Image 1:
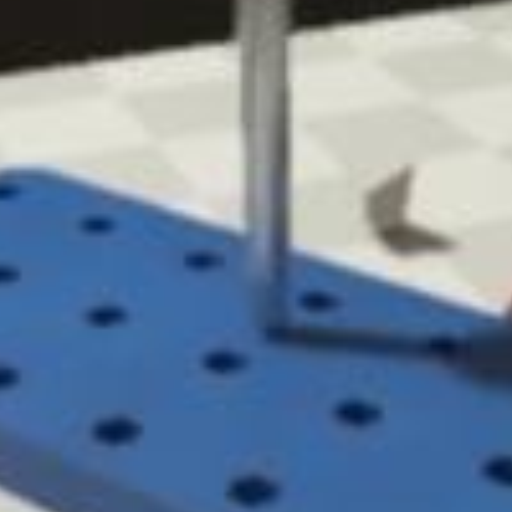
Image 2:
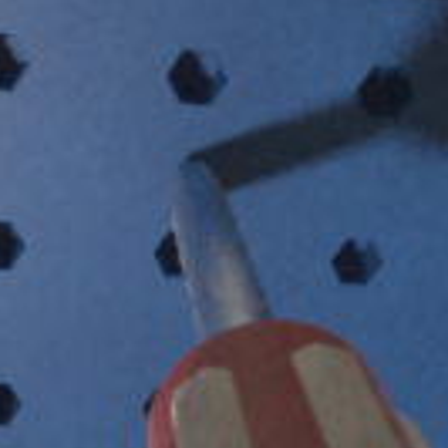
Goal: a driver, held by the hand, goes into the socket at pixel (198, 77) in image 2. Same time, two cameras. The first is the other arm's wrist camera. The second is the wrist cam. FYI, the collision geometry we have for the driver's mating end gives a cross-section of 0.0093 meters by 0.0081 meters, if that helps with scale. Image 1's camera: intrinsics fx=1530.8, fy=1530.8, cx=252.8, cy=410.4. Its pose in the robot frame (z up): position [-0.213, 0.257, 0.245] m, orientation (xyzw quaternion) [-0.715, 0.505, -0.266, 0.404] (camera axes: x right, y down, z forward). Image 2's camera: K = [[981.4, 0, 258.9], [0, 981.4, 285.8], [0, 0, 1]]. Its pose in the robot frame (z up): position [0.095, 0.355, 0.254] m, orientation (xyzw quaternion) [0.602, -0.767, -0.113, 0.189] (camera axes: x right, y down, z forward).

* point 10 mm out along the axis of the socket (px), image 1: [320, 257]
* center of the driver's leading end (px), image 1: [270, 317]
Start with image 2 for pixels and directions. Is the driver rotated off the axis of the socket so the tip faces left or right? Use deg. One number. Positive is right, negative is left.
-0.2
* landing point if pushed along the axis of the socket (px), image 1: [270, 333]
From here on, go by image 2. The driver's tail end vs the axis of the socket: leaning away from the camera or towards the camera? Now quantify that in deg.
away, 0.1 degrees
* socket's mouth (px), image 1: [320, 300]
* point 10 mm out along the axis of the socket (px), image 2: [204, 91]
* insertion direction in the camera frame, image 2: [-0.15, -0.40, 0.90]
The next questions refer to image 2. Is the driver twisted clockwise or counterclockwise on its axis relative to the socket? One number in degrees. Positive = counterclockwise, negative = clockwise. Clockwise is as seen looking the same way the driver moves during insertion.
8.2
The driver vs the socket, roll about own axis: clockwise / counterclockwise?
counterclockwise
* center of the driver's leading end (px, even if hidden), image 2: [192, 185]
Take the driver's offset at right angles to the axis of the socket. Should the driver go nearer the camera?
Yes
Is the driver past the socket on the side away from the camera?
Yes
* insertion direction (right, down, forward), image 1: [0.03, 0.85, 0.53]
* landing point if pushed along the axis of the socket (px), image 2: [190, 178]
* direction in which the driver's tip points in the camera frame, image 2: [-0.16, -0.40, 0.90]
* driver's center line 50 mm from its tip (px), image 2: [231, 312]
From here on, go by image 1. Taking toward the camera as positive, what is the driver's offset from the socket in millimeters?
13.8 mm
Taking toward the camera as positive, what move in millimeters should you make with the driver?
-13.8 mm
